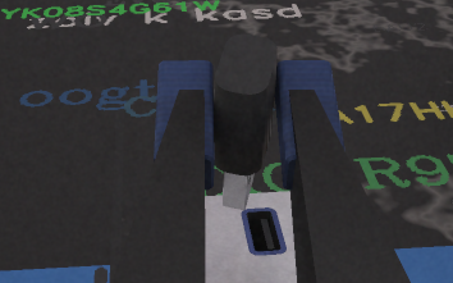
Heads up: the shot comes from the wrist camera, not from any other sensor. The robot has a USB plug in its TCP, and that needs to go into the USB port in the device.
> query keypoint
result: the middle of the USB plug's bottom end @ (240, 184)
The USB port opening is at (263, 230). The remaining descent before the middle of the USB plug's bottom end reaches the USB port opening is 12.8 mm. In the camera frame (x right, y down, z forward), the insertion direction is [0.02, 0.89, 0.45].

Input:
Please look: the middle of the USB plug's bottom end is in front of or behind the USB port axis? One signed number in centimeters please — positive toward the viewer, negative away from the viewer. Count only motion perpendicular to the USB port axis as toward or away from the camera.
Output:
0.20

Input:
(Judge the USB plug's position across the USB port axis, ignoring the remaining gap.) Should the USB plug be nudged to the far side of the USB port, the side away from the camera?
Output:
Yes

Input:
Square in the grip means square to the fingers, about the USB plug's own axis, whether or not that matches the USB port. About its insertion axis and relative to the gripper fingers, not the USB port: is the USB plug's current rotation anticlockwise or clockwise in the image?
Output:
clockwise

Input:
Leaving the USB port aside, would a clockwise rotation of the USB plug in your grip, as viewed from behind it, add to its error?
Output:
Yes

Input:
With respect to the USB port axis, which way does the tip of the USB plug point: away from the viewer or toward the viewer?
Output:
Away

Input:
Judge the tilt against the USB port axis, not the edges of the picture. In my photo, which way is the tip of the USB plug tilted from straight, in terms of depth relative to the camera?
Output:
Away from the camera
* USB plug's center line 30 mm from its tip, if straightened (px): (241, 47)

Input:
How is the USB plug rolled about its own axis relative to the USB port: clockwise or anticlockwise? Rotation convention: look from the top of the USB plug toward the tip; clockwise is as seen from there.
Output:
Clockwise

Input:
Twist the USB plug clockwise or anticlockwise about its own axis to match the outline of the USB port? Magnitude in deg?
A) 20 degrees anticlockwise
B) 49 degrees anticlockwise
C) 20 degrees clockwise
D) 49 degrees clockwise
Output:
A
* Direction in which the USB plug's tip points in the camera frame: [0.01, 0.72, 0.69]
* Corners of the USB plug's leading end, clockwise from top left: (235, 159), (257, 163), (245, 211), (222, 206)
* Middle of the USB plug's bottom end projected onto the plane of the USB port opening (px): (239, 236)

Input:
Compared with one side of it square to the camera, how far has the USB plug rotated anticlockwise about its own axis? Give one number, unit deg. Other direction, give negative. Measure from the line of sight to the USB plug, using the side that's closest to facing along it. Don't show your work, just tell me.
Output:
-10

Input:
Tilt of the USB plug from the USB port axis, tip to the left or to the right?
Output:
Left
